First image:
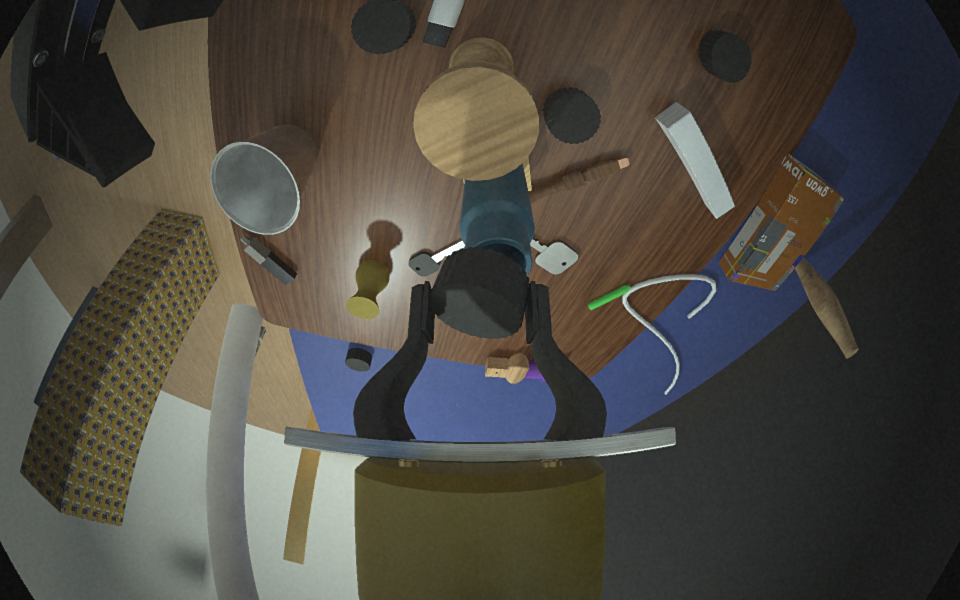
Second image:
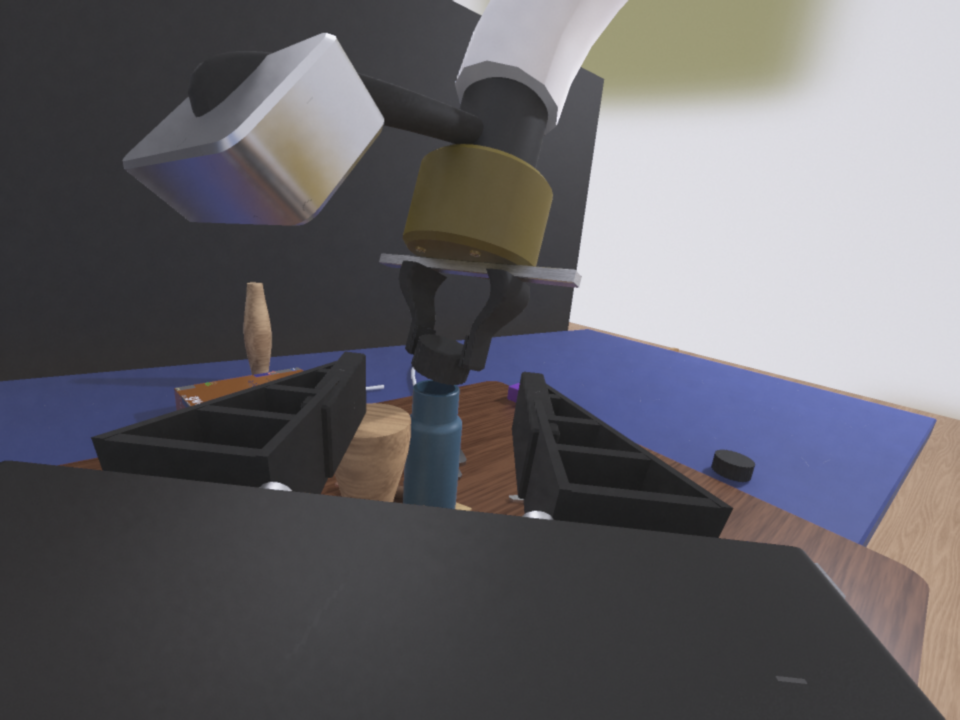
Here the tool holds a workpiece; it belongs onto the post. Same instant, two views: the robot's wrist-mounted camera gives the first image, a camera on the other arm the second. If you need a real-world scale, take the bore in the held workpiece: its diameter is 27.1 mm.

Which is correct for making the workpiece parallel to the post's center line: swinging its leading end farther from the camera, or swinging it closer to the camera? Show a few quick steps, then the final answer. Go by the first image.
Leading end at [485, 279]
10 mm back along its center line: [478, 302]
If it were straight, that would be at [485, 301]
The difference has a component of 2.1 px farther from the camera
At about 2.02 px/mm, that's 2.1 / 2.02 = 1.0 mm
Its back end leans asin(1.0 / 10) = 6° that way, so its leading end points closer to the camera
Answer: farther
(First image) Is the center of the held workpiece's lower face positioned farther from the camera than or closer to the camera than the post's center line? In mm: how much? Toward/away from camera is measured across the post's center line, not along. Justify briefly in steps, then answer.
The first image: leading end at [485, 279], post at [498, 265]
The second image: leading end at [439, 370], post at [436, 387]
Let g be the gap along the axis, d the offset away from the first image's camera, and s the offset to the right in the first image
s ≈ -4.6 mm
In the first image it looks 4.5 mm out along the axis: 0.69 g + 0.73 d + 0.02 s = 4.5
In the second image it looks 8.7 mm out along the axis: 0.94 g + 0.28 d + 0.21 s = 8.7
Solving: g = 11.7 mm, d = -4.8 mm
Answer: closer, 4.8 mm
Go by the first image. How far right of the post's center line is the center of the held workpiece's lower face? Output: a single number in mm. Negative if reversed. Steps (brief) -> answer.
Leading end at [485, 279], post at [498, 265]
Gap along the axis ≈ 11.7 mm
Pushed straight on, it lands at [485, 256]
Its miss has a component of 12.4 px left
Scale that way ≈ 2.72 px/mm
Offset = 12.4 / 2.72 = 4.6 mm
Answer: -4.6
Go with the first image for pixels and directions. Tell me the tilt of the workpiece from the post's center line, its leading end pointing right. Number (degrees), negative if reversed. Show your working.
Leading end at [485, 279]
10 mm back along its center line: [478, 302]
If it were straight, that would be at [485, 301]
The difference has a component of 7.6 px left
At about 3.13 px/mm, that's 7.6 / 3.13 = 2.4 mm
Its back end leans asin(2.4 / 10) = 14° that way, so its leading end points right
Answer: 14
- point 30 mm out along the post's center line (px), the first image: [500, 331]
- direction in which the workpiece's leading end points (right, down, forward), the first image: [0.26, -0.80, 0.54]
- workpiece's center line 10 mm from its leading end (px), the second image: [444, 354]
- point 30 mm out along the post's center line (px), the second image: [439, 334]
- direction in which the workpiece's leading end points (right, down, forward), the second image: [-0.34, 0.90, 0.28]
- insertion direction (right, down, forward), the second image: [-0.08, 0.96, 0.25]
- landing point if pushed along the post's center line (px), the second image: [437, 391]
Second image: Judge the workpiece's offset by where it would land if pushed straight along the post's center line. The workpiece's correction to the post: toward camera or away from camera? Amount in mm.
Away from camera, 6.5 mm.
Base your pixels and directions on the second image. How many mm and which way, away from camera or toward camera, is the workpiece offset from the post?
6.5 mm toward the camera.
